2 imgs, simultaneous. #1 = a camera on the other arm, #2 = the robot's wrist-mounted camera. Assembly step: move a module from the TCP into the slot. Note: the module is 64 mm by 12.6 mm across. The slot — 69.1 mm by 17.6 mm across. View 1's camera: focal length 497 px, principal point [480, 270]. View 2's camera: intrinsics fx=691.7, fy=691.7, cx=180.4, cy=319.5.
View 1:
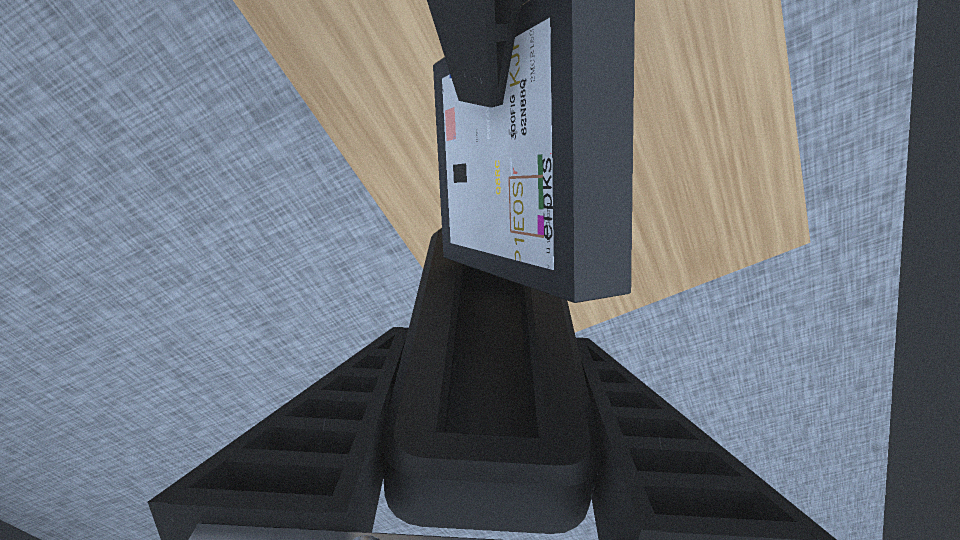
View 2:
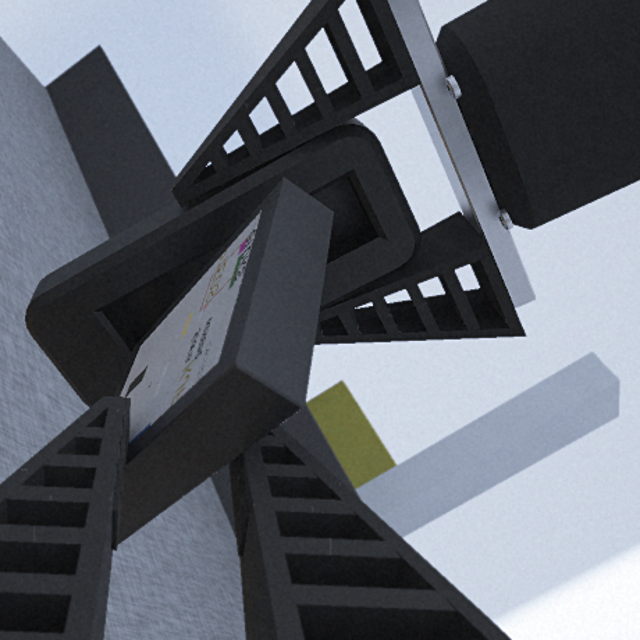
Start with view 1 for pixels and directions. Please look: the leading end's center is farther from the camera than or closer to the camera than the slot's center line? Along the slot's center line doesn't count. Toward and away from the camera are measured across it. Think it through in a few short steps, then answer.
View 1: leading end at [516, 272], slot at [492, 318]
View 2: leading end at [221, 286], slot at [237, 277]
Let g be the gap along the axis, d the offset away from view 1's camera, and s the offset to the right in view 1
s ≈ 4.7 mm
In view 1 it looks 11.4 mm out along the axis: 0.81 g + 0.58 d - 0.01 s = 11.4
In view 2 it looks -3.8 mm across the axis (right is positive): -0.97 d - 0.26 s = -3.8
Solving: g = 12.2 mm, d = 2.7 mm
Answer: farther
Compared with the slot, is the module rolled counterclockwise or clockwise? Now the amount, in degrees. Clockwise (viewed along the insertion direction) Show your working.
Across its leading end, its midline runs from [492, 275] to [539, 269]
Matched to the slot, that would run from [489, 273] to [543, 271]
So it's rolled about 26° counterclockwise
Answer: counterclockwise, 26°
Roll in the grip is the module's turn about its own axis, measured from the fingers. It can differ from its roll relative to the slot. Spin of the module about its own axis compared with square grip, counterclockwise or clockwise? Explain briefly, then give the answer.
Across its leading end, its midline runs from [492, 275] to [539, 269]
Square in the fingers, that would run from [501, 276] to [530, 267]
So it's rolled about 28° clockwise
Answer: clockwise
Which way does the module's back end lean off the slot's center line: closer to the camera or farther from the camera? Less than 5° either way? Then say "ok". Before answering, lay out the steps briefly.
If it were straight, the module would be seen about 60° from end-on
It's seen about 79° from end-on
Its back end leans 79 - 60 = 19° farther from the camera, so its leading end points closer to the camera
Answer: farther
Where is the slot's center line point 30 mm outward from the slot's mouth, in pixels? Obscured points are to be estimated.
[501, 204]
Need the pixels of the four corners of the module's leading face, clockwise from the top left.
[443, 258], [482, 253], [631, 294], [574, 303]
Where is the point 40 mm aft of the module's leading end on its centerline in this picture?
[511, 94]
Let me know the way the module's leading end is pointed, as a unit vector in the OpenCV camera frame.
[0.04, 0.98, 0.18]
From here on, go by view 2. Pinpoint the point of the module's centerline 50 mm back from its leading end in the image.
[166, 460]
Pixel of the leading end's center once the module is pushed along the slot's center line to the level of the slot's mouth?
[219, 266]
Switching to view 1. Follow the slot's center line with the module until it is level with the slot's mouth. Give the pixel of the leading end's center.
[512, 314]
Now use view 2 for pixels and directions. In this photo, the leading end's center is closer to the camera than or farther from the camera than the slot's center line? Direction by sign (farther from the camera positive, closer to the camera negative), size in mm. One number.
-3.7
